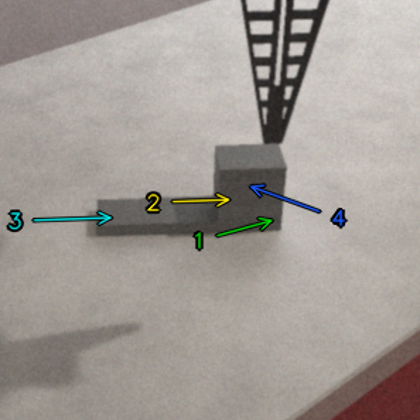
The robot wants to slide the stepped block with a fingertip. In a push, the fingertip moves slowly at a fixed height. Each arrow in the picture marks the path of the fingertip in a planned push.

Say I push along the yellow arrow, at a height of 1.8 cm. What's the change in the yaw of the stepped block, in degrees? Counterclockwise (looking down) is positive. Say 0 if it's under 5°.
0
